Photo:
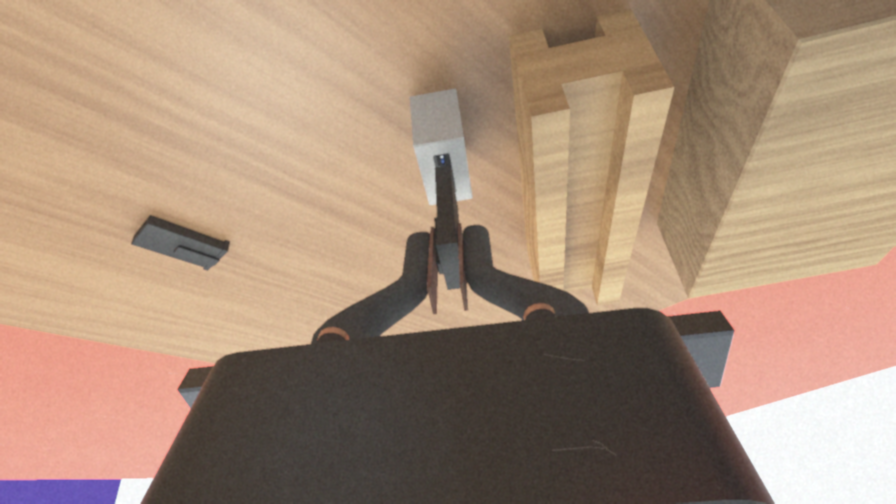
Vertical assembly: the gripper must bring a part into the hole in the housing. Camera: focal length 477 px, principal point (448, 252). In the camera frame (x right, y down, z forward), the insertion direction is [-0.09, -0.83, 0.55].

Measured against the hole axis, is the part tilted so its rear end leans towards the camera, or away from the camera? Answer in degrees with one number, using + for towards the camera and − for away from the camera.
7
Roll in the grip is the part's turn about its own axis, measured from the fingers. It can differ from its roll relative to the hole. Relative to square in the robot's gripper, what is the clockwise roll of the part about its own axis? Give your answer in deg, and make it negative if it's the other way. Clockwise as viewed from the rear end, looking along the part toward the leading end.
0
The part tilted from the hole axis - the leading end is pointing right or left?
right
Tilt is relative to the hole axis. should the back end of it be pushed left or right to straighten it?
right
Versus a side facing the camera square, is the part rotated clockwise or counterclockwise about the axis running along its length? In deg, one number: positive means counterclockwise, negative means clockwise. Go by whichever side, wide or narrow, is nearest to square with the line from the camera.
6
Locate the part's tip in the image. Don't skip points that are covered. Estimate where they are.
(446, 188)
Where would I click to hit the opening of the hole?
(445, 174)
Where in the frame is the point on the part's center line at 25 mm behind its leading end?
(451, 254)
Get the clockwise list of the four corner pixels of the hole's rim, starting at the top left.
(432, 155), (449, 152), (456, 192), (441, 194)
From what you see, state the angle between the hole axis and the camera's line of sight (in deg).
47°
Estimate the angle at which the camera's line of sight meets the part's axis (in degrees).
42°
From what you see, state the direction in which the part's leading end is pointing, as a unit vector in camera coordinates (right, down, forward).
[-0.04, -0.76, 0.64]
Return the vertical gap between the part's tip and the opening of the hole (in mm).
5.2 mm
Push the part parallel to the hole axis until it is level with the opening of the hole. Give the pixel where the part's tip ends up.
(445, 174)
